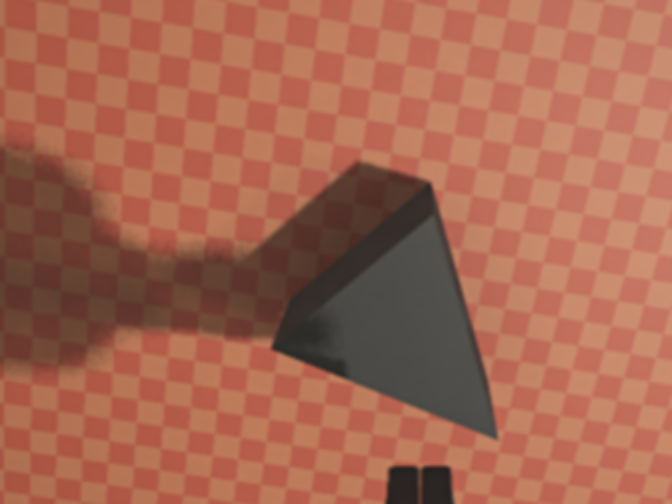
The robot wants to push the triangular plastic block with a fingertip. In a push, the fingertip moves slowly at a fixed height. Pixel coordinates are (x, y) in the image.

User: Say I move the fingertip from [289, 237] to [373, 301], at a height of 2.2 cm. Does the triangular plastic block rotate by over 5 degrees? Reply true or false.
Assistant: false
